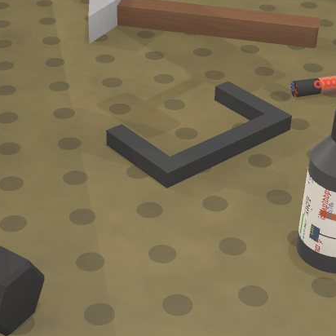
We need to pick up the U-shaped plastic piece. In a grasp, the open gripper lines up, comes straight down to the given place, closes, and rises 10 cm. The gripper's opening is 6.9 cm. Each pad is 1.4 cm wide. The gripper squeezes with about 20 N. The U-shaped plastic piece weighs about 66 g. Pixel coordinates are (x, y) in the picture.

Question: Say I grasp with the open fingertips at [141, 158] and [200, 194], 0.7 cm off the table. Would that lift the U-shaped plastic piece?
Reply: No
